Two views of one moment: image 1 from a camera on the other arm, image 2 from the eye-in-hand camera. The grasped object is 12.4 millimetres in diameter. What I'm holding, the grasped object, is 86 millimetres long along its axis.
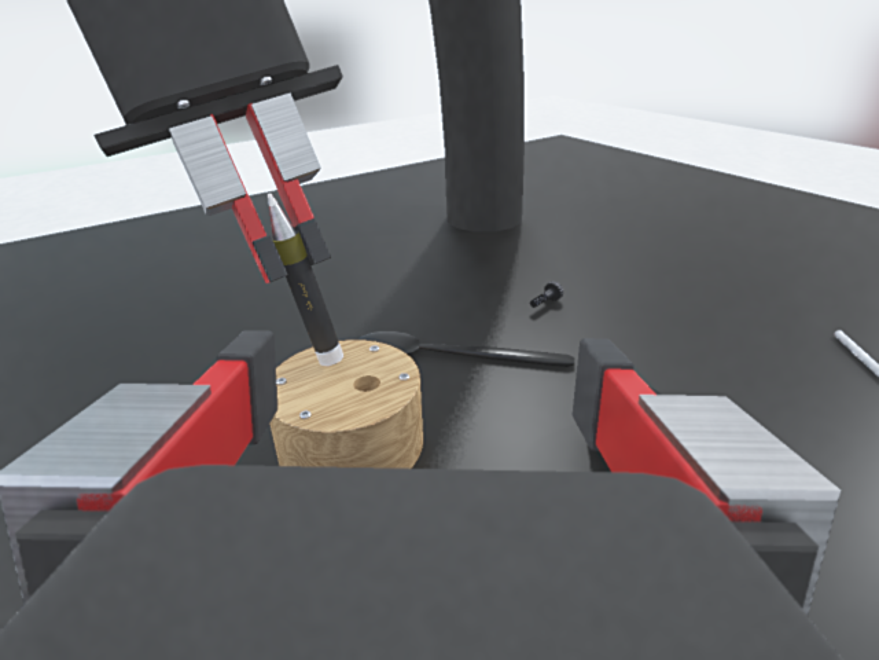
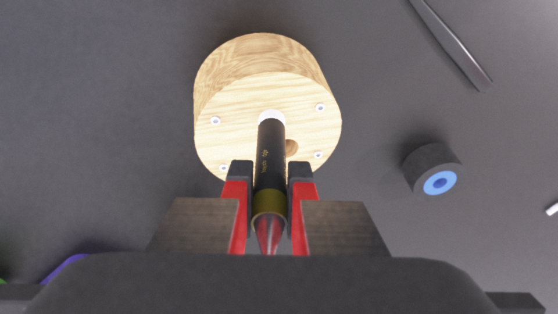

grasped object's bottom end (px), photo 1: (332, 360)
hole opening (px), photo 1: (366, 383)
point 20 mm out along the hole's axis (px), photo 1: (362, 347)
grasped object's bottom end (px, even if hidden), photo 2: (271, 119)
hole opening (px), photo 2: (286, 148)
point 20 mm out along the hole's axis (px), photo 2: (294, 175)
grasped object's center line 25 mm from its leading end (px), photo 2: (271, 151)
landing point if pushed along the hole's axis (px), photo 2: (270, 114)
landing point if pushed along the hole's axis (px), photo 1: (332, 366)
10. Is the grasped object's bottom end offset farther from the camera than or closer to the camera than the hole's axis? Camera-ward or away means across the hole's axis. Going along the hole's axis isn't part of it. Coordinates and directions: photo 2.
closer
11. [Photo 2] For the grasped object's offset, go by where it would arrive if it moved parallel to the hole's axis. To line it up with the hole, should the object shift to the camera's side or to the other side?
the other side
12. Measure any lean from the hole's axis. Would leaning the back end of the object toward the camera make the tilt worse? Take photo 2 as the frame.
Yes
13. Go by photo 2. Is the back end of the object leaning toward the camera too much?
Yes
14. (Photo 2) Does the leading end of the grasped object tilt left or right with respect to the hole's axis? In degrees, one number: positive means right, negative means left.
8
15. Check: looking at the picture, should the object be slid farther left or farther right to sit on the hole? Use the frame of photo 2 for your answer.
Farther right
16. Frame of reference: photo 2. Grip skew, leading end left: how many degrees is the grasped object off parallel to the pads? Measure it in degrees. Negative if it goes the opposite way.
0
